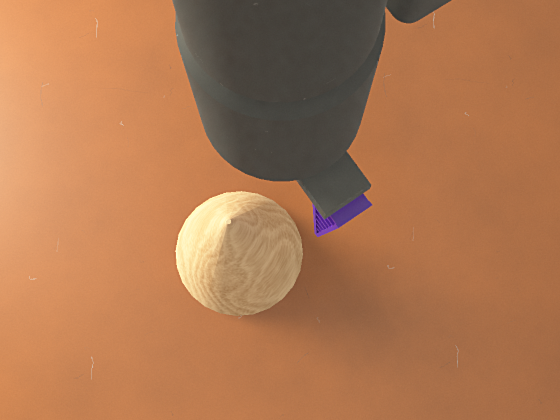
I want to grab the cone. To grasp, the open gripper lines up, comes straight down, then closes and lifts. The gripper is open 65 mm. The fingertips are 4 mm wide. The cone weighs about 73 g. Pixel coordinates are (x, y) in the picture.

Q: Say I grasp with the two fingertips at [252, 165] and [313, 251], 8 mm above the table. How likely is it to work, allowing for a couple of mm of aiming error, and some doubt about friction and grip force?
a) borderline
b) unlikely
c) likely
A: b
